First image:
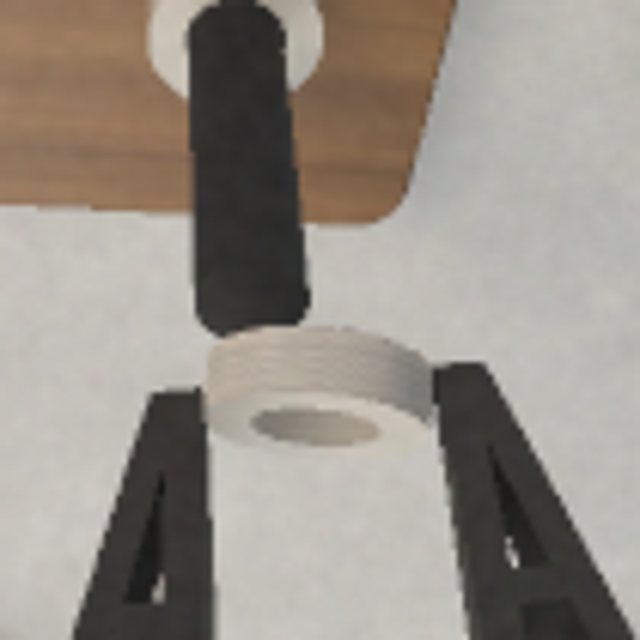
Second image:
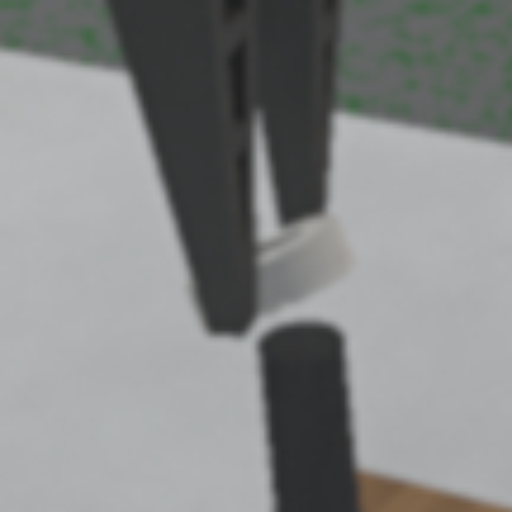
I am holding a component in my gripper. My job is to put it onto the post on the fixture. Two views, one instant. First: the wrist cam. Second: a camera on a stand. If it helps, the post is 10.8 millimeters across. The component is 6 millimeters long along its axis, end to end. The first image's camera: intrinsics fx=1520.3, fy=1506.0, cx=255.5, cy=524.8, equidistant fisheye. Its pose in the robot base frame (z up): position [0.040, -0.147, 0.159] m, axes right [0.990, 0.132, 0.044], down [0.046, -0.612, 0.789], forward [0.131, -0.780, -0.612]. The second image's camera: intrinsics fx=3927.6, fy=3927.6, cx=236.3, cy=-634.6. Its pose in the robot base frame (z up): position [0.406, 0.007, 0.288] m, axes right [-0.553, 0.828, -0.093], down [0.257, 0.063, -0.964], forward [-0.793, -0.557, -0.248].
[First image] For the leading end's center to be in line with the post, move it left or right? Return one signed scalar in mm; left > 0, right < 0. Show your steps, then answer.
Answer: Leading end at (320, 364), post at (252, 303)
Gap along the axis ≈ 9.0 mm
Pushed straight on, it lands at (313, 294)
Its miss has a component of 61.9 px right
Scale that way ≈ 10.86 px/mm
Offset = 61.9 / 10.86 = 5.7 mm
Answer: 5.7
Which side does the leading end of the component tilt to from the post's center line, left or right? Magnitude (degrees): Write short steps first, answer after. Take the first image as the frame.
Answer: Leading end at (320, 364)
10 mm back along its center line: (312, 472)
If it were straight, that would be at (329, 449)
The difference has a component of 18.5 px left
At about 11.77 px/mm, that's 18.5 / 11.77 = 1.6 mm
Its tail end leans asin(1.6 / 10) = 9° that way, so its leading end points right
Answer: 9° right
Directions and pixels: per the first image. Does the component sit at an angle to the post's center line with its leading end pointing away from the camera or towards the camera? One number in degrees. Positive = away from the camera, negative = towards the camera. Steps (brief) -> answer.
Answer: If it were straight, the component would be seen about 46° from end-on
It's seen about 71° from end-on
Its tail end leans 71 - 46 = 25° away from the camera, so its leading end points towards the camera
Answer: -25
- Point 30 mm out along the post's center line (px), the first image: (268, 562)
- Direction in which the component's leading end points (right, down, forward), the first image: [0.09, -0.97, 0.22]
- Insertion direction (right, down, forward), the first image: [-0.04, -0.79, 0.61]
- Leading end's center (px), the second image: (280, 297)
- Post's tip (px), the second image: (300, 341)
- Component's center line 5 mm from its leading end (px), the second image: (263, 257)
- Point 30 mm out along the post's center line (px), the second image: (278, 113)
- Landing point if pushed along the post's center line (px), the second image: (287, 365)
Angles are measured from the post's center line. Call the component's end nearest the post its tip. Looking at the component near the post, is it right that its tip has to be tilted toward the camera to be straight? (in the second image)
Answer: No
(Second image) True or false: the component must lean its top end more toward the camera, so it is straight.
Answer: True
